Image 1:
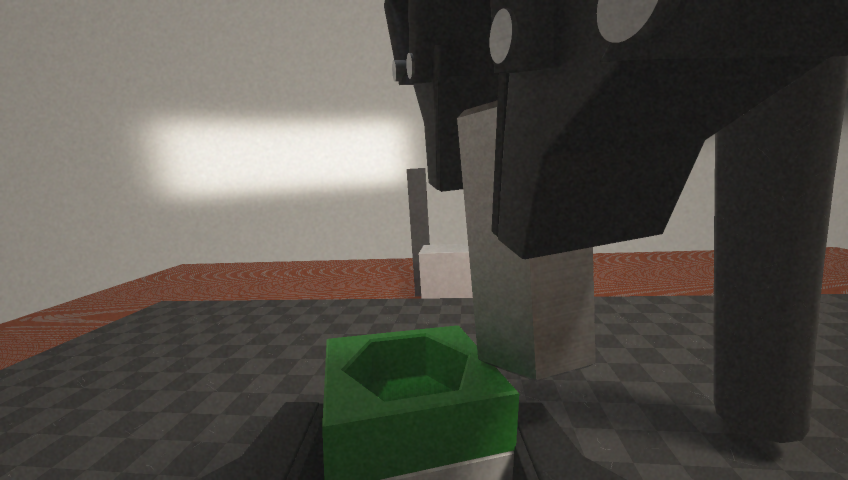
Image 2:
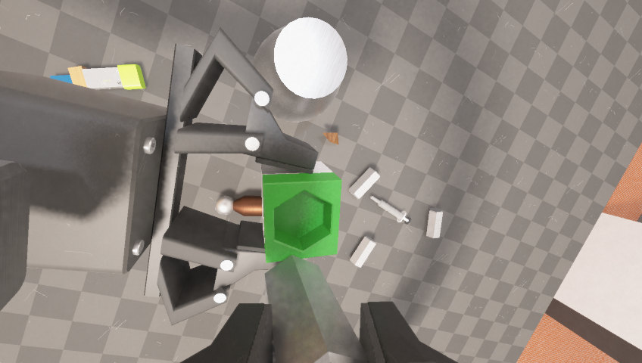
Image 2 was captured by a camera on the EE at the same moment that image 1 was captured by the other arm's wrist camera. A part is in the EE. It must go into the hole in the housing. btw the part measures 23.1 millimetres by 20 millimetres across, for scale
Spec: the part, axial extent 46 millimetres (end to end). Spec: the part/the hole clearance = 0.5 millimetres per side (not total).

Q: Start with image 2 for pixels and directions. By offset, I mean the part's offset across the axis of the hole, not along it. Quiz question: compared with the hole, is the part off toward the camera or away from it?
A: Away from it
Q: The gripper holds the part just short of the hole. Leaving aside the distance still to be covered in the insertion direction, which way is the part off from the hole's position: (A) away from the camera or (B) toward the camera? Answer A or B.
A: A
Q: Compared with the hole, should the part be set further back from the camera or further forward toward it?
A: Further forward
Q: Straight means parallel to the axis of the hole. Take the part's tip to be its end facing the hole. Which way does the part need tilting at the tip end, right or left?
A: Right
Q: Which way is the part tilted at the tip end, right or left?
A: Left
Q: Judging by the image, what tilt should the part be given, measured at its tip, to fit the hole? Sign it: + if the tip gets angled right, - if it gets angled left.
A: 3°
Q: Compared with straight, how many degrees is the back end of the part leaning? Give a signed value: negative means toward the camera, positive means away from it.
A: -6°
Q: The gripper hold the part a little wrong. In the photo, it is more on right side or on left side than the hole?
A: Left side
